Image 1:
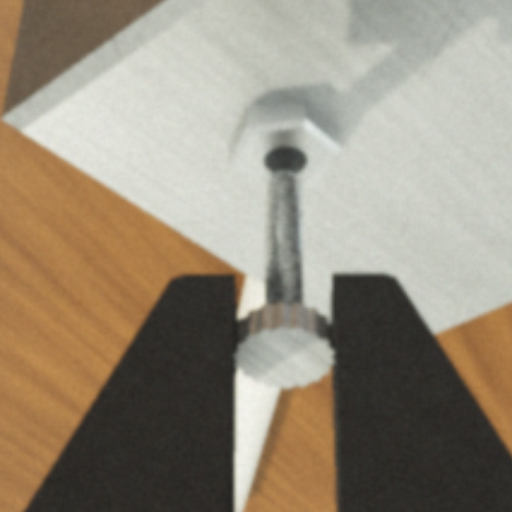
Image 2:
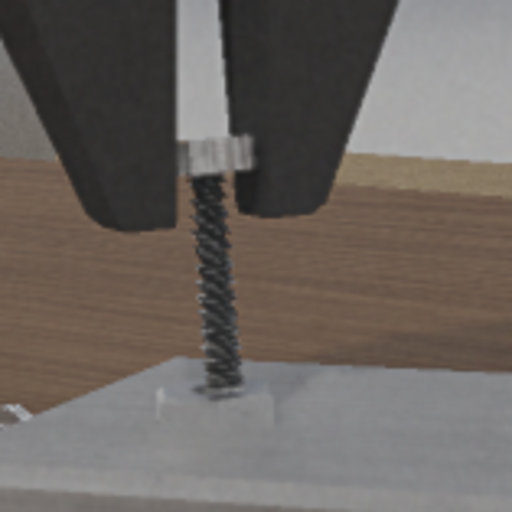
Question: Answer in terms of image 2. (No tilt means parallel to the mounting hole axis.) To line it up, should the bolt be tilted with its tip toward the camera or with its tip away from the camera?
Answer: Tilt it 6.1° with its tip away from the camera.

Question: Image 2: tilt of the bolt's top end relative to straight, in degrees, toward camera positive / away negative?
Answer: -6.1°

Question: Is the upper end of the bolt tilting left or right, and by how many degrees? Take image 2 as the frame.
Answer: Left, 2.9 degrees

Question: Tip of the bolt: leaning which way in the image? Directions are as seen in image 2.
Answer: Right

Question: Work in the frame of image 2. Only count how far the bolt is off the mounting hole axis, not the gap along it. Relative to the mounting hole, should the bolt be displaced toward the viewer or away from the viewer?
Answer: Away from the viewer

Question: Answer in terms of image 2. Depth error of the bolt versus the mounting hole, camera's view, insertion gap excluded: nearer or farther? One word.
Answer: nearer

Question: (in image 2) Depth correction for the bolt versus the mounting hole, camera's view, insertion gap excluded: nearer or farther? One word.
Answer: farther

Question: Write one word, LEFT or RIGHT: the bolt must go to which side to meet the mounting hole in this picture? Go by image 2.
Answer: LEFT

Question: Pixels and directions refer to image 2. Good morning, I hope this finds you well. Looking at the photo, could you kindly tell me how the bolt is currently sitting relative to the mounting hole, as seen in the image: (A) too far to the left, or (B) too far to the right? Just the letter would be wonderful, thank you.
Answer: B

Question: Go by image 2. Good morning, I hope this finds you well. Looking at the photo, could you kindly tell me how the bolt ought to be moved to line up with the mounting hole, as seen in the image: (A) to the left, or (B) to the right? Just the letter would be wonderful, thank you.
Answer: A
